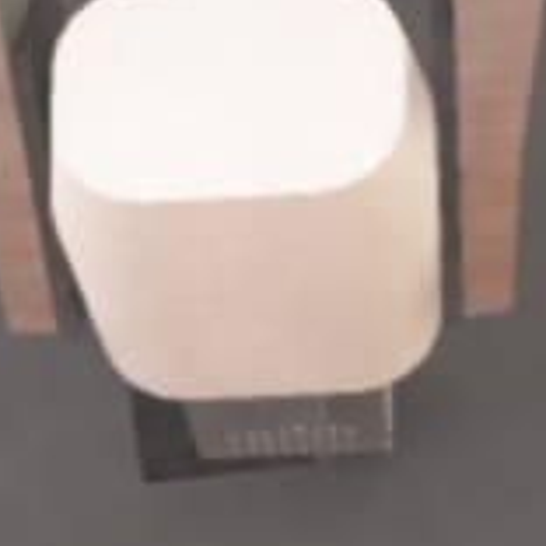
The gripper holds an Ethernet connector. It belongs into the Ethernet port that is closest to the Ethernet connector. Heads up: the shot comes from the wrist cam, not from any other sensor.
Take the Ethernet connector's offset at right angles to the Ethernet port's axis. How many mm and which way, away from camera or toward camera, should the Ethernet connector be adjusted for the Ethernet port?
0.6 mm toward the camera.
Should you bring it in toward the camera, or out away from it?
In toward the camera
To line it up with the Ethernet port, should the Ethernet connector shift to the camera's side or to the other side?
the camera's side
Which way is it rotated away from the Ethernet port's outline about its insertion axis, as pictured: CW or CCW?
CW
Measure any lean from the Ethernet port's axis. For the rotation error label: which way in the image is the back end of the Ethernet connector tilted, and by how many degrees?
Left, 5°
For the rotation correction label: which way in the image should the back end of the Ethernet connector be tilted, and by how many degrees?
Right, 5°
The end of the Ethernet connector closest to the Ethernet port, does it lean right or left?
It leans right.
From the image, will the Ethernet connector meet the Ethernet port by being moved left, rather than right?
Yes
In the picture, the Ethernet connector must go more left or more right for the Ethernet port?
More left
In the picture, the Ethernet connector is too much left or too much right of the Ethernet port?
Too much right
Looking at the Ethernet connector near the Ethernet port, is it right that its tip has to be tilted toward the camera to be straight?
Yes
